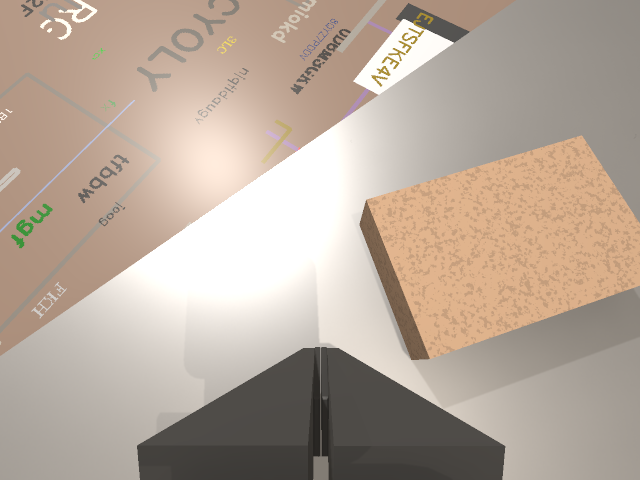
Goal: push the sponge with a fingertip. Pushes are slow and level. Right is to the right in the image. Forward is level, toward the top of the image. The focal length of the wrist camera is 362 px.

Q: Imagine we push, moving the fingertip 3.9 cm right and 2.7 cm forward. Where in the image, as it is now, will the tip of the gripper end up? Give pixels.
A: (426, 292)

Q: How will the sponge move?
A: It slides along with almost no turn.

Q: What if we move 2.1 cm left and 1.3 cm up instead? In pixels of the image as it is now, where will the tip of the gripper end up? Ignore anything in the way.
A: (252, 370)

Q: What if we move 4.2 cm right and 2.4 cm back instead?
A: (449, 449)

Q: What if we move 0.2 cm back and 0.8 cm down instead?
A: (320, 376)
